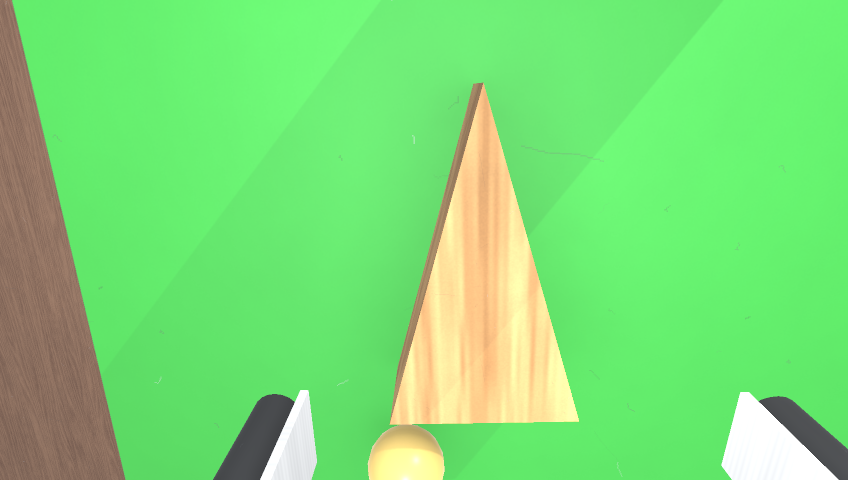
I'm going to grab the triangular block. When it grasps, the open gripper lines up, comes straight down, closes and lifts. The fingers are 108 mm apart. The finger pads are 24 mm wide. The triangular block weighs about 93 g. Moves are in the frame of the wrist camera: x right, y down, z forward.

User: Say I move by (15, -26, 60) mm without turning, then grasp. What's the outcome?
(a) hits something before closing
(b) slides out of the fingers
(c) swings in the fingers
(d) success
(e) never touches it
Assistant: d

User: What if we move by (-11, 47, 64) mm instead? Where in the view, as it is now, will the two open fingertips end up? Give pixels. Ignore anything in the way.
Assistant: (324, 474) and (591, 477)

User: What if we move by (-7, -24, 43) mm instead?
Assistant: (324, 310) and (626, 310)

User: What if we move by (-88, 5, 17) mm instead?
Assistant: (36, 419) and (391, 421)

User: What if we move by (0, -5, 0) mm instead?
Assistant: (313, 407) and (728, 409)

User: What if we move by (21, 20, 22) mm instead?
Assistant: (396, 459) and (747, 462)
